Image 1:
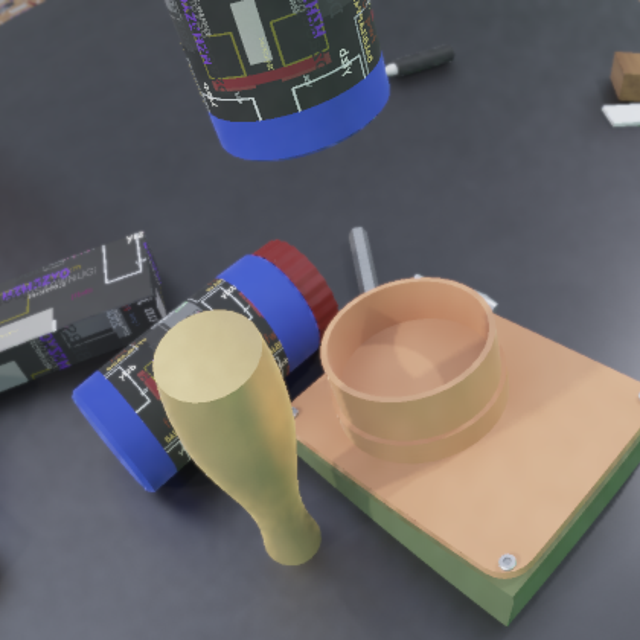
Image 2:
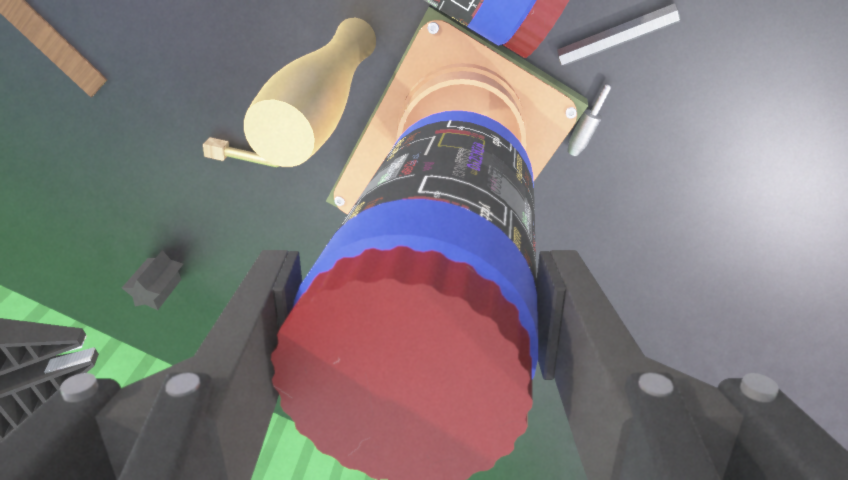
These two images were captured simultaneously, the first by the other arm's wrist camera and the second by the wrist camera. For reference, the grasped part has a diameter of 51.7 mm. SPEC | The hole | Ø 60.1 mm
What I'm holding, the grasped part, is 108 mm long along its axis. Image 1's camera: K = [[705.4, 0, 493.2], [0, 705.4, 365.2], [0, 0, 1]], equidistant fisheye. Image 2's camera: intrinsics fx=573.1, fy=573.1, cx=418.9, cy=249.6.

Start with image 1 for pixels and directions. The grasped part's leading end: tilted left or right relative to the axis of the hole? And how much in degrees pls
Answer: right, 1.9 degrees
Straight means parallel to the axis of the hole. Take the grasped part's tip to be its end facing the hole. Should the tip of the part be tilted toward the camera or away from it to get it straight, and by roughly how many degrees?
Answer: Toward the camera, 4.8°
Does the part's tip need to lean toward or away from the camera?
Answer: It needs to lean toward the camera.
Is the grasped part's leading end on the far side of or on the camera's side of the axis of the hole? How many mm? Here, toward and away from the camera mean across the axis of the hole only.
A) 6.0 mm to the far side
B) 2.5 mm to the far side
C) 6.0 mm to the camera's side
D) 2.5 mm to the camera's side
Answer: A
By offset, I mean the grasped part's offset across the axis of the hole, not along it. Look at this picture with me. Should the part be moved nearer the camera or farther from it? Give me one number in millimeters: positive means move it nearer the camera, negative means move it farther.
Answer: +6.0 mm
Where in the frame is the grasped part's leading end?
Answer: (305, 114)
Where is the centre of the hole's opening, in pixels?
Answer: (406, 334)
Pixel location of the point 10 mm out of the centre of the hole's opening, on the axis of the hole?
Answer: (401, 313)
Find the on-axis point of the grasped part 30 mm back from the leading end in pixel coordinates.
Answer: (276, 23)
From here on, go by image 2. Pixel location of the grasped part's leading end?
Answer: (458, 182)
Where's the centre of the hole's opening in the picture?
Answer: (460, 145)
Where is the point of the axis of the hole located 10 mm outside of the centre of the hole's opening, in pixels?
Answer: (460, 151)
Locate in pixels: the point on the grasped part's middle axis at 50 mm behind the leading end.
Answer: (439, 248)
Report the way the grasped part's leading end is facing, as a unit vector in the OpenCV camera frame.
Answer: [0.16, -0.46, 0.87]
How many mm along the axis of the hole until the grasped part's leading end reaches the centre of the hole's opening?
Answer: 89.2 mm
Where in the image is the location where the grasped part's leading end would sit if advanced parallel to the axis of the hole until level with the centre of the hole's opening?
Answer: (460, 117)
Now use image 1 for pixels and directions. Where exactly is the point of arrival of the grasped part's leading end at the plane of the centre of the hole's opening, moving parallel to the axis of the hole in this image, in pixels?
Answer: (369, 333)
